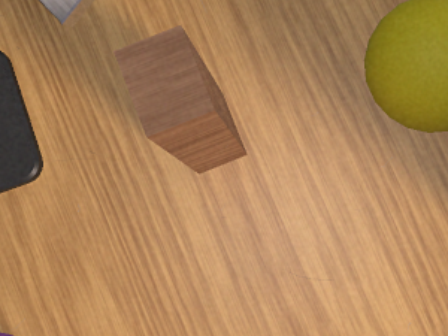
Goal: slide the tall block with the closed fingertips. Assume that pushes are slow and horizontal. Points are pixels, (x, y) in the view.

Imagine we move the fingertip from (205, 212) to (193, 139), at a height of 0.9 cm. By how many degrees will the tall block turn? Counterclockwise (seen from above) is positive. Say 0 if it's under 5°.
-32

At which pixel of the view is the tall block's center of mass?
(191, 111)

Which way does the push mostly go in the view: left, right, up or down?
up
